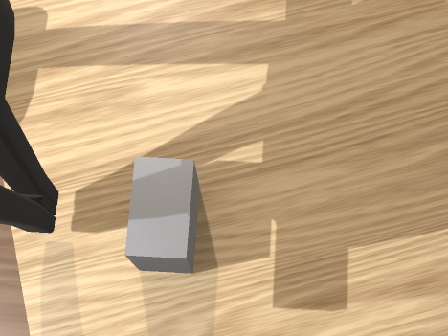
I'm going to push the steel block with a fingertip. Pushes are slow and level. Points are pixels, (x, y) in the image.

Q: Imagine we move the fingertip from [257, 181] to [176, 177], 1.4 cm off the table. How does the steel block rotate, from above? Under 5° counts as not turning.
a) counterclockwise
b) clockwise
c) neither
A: a
